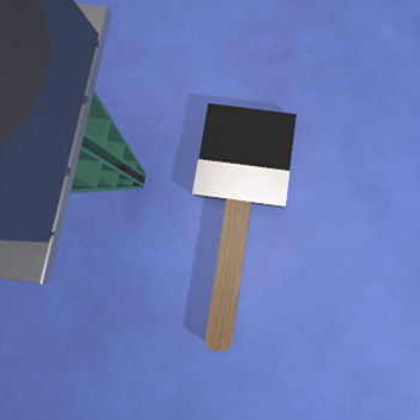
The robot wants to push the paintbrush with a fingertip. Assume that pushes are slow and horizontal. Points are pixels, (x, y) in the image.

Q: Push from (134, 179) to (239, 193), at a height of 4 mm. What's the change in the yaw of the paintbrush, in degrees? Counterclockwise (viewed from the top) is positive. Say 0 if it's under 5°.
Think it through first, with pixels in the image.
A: In the image, it goes mostly right.
The center of mass is at (240, 192).
The push's line passes through the center of mass.
Pushing right, through the center of mass, slides it with almost no turn.
Answer: 0
